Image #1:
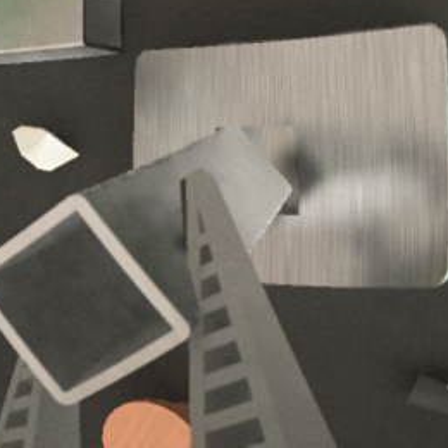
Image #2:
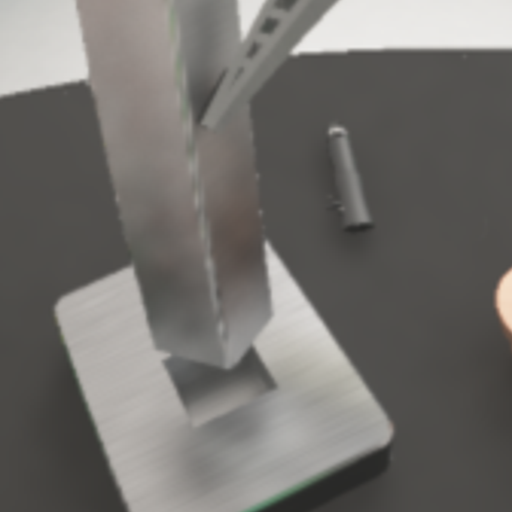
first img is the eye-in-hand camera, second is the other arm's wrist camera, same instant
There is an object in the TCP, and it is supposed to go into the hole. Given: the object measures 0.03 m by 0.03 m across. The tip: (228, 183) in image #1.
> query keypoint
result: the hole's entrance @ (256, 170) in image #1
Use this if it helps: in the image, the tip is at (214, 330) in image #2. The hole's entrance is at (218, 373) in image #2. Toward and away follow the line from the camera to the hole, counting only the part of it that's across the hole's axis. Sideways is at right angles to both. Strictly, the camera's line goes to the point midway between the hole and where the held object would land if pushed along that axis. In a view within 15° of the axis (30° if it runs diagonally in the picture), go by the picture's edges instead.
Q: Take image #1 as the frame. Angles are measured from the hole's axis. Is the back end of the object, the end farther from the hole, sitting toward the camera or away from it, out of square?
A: Toward the camera
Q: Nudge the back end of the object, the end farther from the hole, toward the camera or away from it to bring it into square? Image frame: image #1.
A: Away from it
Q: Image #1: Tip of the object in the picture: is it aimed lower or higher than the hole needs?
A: higher
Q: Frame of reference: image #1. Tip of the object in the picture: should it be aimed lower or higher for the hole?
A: lower
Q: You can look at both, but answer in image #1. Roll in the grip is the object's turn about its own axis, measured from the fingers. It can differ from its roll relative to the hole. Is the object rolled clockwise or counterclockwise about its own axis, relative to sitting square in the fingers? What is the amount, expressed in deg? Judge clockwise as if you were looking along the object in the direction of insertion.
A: Counterclockwise, 7°
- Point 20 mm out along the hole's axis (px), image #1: (231, 175)
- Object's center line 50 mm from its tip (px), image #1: (184, 220)
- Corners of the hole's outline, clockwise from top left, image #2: (161, 360), (241, 323), (279, 387), (194, 427)
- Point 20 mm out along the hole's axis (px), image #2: (207, 338)
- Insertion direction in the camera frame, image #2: [0.01, 0.53, 0.85]
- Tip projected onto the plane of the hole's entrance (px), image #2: (225, 369)
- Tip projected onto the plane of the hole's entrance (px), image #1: (256, 178)
